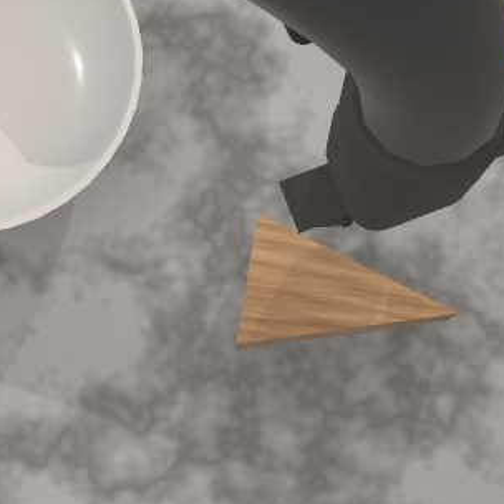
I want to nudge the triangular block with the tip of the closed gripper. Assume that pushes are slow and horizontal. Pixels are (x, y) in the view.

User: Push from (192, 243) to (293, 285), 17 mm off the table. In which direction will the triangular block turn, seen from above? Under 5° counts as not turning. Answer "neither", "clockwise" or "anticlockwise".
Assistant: neither
